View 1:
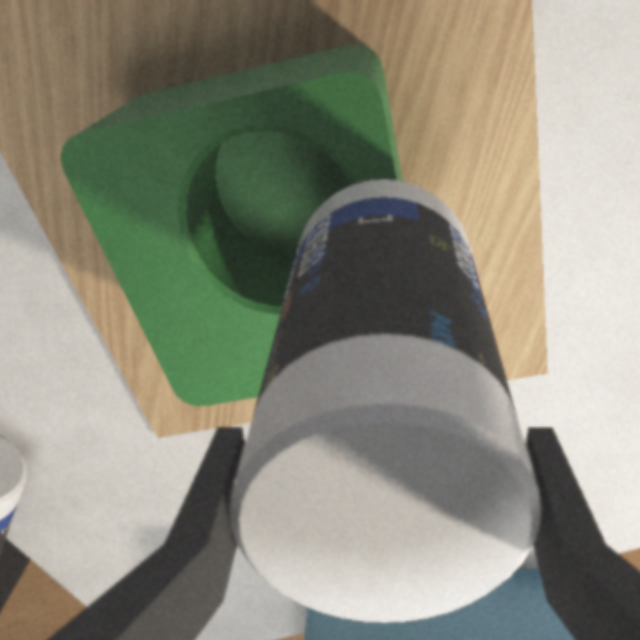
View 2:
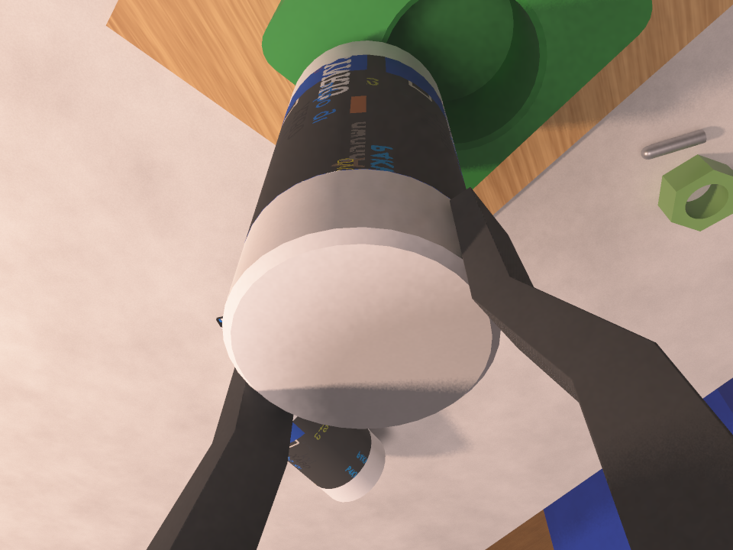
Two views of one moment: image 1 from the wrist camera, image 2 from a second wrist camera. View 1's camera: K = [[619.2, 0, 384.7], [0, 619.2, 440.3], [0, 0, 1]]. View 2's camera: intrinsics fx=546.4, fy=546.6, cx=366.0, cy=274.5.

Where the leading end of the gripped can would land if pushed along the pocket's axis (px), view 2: [366, 111]
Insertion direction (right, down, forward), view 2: [0.00, -0.63, 0.78]
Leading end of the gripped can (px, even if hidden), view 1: [384, 267]
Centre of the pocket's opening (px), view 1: [274, 228]
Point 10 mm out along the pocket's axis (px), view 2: [464, 82]
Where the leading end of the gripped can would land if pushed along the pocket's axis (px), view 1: [384, 259]
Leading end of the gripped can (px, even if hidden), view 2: [366, 119]
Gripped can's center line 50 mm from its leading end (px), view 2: [364, 189]
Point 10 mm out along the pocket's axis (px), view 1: [269, 240]
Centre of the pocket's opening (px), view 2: [460, 72]
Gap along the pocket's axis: 6.6 mm

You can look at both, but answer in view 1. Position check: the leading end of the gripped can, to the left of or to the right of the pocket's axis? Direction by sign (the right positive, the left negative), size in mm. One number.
35.7

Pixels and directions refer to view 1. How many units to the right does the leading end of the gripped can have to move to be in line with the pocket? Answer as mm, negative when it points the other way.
-35.7

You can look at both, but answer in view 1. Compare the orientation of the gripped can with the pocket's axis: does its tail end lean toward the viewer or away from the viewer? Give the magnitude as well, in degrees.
0°

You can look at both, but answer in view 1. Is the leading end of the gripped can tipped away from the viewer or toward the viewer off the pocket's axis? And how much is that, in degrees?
0°
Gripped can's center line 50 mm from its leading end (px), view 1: [384, 349]

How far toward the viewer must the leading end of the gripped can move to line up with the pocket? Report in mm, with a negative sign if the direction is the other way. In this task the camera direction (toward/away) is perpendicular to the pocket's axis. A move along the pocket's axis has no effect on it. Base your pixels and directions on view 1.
1.6

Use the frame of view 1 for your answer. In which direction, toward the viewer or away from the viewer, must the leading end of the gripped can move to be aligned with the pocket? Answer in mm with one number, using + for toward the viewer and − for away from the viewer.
1.6
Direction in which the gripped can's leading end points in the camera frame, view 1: [0.00, -0.63, 0.77]
